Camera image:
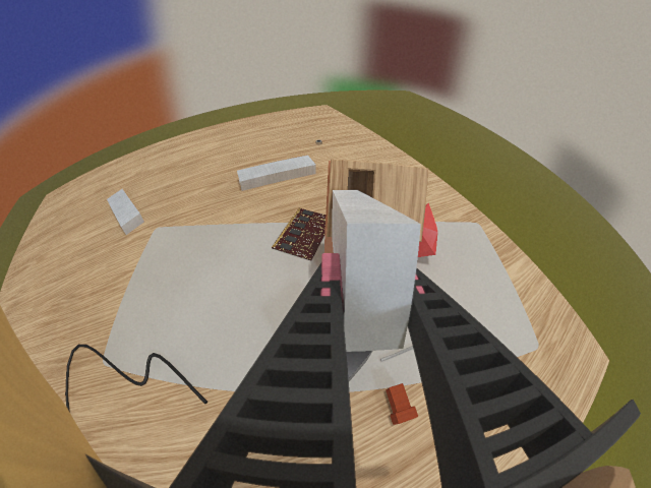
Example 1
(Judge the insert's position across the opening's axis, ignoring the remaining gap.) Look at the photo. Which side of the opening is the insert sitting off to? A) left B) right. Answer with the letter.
A
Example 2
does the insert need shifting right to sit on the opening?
yes
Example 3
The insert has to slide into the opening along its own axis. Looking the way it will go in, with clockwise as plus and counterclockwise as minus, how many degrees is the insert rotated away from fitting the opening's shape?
-3°
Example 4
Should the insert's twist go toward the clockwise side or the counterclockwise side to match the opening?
clockwise
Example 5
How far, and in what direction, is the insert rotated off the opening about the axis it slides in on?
3 degrees counterclockwise
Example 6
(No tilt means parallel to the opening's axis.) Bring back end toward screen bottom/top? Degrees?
Toward screen top, 2°
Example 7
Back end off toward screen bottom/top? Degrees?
Toward screen bottom, 2°
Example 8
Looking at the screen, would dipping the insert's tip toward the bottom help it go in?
Yes
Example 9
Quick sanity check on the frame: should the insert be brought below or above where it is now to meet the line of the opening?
Above
